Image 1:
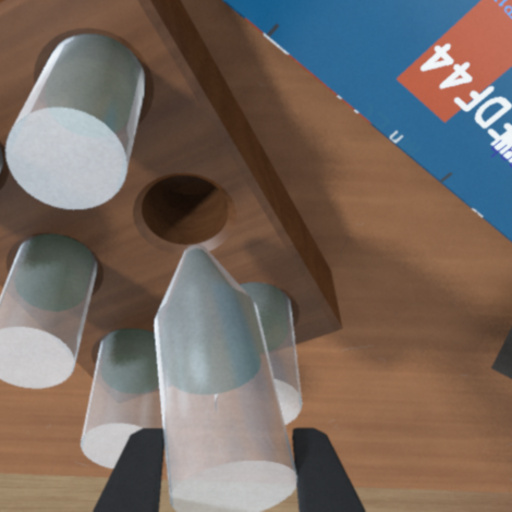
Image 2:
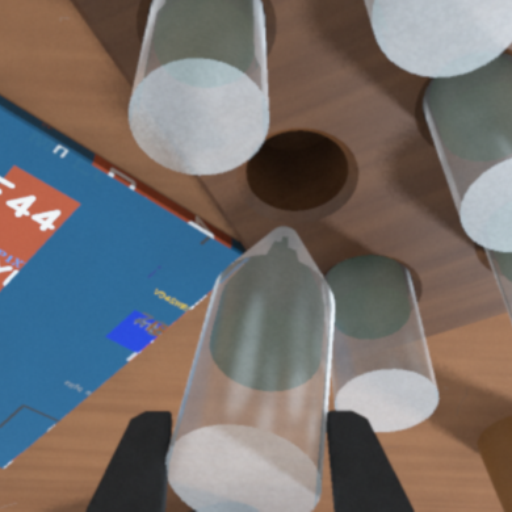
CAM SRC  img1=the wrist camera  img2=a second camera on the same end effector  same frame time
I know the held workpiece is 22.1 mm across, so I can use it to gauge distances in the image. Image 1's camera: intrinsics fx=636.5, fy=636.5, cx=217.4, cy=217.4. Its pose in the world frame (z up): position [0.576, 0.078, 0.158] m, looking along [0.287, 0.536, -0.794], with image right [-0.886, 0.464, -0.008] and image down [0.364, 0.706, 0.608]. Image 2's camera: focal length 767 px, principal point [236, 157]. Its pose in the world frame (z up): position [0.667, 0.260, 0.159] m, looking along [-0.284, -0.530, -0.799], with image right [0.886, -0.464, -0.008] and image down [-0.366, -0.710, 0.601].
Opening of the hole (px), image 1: [184, 216]
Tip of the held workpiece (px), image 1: [195, 253]
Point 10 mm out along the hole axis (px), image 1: [182, 240]
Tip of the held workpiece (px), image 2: [284, 237]
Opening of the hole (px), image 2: [297, 177]
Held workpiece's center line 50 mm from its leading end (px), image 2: [249, 440]
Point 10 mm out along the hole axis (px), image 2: [300, 207]
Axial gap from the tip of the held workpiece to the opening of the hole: 16.9 mm
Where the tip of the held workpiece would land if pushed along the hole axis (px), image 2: [281, 184]
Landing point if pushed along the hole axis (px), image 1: [198, 210]
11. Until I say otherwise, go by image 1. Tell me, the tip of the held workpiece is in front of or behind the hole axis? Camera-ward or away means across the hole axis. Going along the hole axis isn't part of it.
In front
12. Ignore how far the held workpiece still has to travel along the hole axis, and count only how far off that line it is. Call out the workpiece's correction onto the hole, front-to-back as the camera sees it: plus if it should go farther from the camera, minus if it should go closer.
+2.3 mm
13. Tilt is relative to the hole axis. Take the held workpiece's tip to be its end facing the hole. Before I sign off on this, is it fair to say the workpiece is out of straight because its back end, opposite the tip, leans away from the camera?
Yes
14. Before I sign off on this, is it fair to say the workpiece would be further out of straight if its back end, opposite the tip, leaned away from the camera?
Yes
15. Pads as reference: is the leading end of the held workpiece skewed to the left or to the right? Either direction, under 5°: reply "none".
Left
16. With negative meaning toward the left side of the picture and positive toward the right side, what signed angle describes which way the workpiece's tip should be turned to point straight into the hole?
+9°
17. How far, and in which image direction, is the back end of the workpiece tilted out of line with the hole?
9° to the right
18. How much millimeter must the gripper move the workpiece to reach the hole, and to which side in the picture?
3.3 mm to the left
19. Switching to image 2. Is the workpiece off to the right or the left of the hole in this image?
The left
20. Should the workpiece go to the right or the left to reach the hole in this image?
The right
